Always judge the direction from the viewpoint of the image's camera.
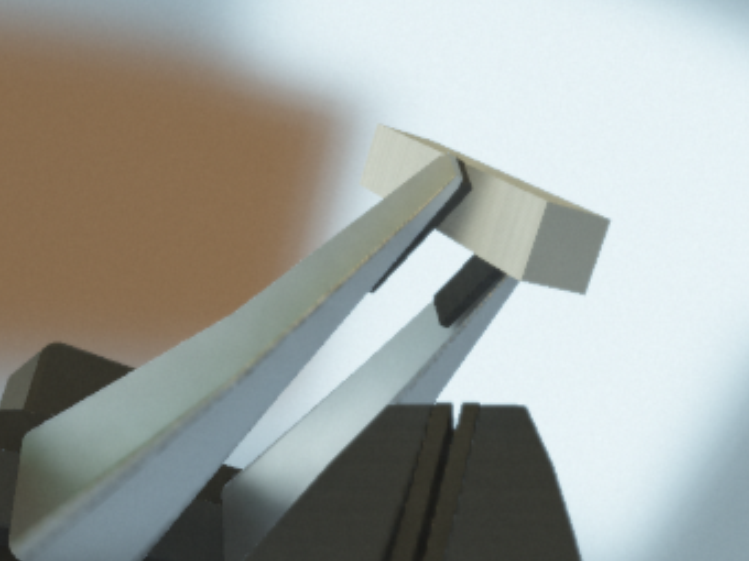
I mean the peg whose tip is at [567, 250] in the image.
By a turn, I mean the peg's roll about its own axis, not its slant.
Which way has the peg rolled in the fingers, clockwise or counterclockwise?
Counterclockwise
